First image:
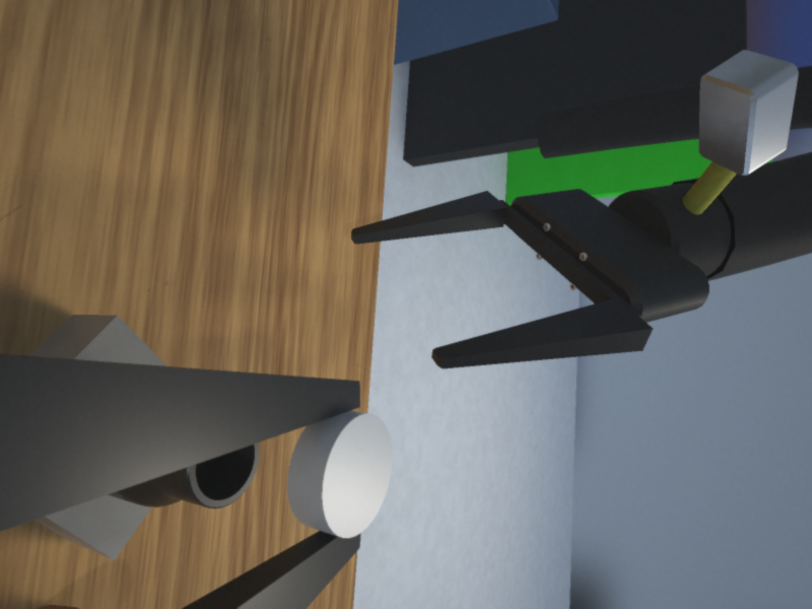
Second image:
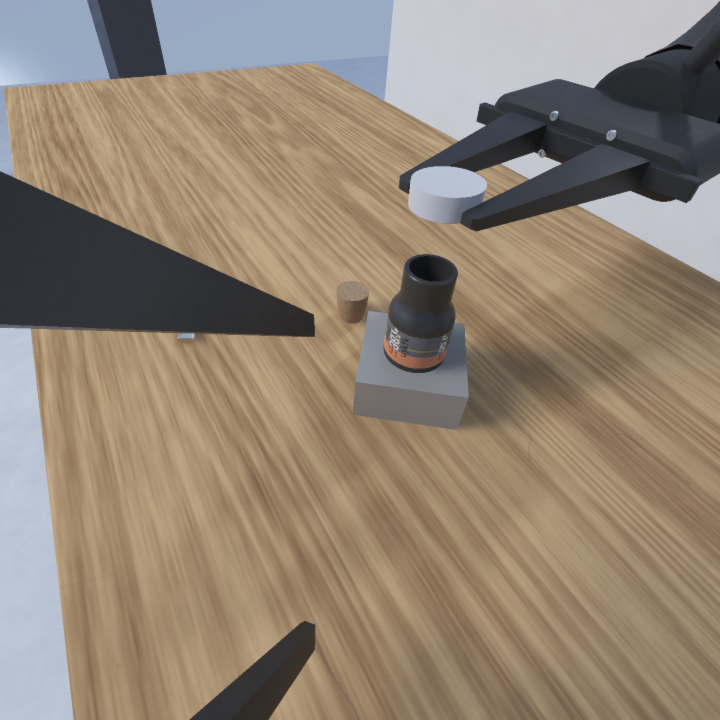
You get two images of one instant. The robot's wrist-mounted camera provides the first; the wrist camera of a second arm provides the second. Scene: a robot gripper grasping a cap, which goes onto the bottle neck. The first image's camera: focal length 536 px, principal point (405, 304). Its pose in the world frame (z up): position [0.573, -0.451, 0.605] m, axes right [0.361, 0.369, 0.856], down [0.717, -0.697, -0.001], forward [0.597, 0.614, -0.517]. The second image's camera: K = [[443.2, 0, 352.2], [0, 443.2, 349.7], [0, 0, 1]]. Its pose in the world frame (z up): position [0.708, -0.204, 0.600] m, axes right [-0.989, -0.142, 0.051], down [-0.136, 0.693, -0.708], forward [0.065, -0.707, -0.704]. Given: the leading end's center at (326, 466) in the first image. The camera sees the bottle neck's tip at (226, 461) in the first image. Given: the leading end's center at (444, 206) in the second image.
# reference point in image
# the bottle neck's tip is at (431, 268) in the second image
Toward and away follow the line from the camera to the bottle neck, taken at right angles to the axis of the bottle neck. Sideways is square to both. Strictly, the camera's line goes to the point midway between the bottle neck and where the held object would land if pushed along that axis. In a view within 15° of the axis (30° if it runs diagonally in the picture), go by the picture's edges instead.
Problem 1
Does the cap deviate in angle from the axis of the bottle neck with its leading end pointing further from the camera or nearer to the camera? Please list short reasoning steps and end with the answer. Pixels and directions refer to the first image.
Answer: If it were straight, the cap would be seen about 52° from end-on
It's seen about 54° from end-on
Its rear end leans 54 - 52 = 2° further from the camera, so its leading end points nearer to the camera
So: Nearer
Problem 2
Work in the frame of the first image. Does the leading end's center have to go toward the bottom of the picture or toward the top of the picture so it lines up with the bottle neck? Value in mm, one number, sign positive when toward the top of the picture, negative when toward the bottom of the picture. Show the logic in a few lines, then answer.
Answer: Leading end at (326, 466), bottle neck at (226, 461)
Gap along the axis ≈ 36.9 mm
Pushed straight on, it lands at (236, 448)
Its miss has a component of 15.1 px toward the top of the picture
Scale that way ≈ 3.34 px/mm
Offset = 15.1 / 3.34 = 4.5 mm
So: -4.5
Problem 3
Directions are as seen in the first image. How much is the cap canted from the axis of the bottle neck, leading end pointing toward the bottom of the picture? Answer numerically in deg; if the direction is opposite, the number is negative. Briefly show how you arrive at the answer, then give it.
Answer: Leading end at (326, 466)
10 mm back along its center line: (355, 473)
If it were straight, that would be at (354, 472)
The difference has a component of 1.0 px toward the bottom of the picture
At about 3.82 px/mm, that's 1.0 / 3.82 = 0.3 mm
Its rear end leans asin(0.3 / 10) = 2° that way, so its leading end points toward the top of the picture
So: -2
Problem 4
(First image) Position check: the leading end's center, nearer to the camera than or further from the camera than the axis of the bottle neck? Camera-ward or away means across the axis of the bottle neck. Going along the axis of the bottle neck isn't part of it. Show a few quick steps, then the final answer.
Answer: The first image: leading end at (326, 466), bottle neck at (226, 461)
The second image: leading end at (444, 206), bottle neck at (431, 268)
Let g be the gap along the axis, d the offset away from the first image's camera, and s the offset downward in the first image
s ≈ -4.5 mm
In the first image it looks 26.8 mm out along the axis: 0.68 g + 0.73 d + 0.01 s = 26.8
In the second image it looks 28.1 mm out along the axis: 0.84 g - 0.27 d + 0.48 s = 28.1
Solving: g = 36.8 mm, d = 2.5 mm
So: Further
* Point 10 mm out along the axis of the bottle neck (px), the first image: (249, 466)
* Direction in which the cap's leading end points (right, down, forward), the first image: [-0.86, -0.03, 0.50]
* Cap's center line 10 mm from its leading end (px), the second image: (448, 185)
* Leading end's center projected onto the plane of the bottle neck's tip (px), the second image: (430, 273)
